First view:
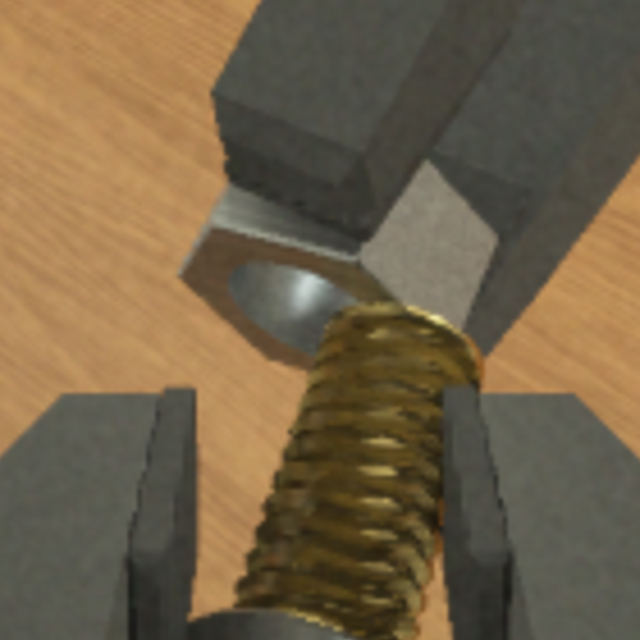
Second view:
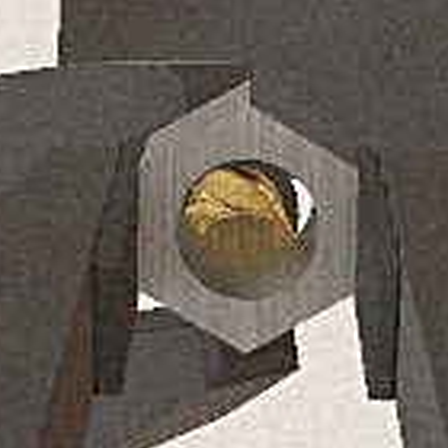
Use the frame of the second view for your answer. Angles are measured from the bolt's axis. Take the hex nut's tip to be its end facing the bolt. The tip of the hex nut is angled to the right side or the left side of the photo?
It is angled to the right side.
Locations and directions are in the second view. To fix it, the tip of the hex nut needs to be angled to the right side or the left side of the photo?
It needs to be angled to the left side.
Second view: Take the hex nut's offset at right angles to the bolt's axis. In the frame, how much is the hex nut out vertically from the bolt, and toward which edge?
7.9 mm, toward the top edge
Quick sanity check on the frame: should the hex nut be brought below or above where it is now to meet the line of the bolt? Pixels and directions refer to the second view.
Below
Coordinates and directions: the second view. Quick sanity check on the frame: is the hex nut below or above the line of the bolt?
Above
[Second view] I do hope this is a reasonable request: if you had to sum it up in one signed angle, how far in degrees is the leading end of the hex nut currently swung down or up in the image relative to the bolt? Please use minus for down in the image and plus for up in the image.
+6°
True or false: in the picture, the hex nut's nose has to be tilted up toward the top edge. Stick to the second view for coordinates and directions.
False
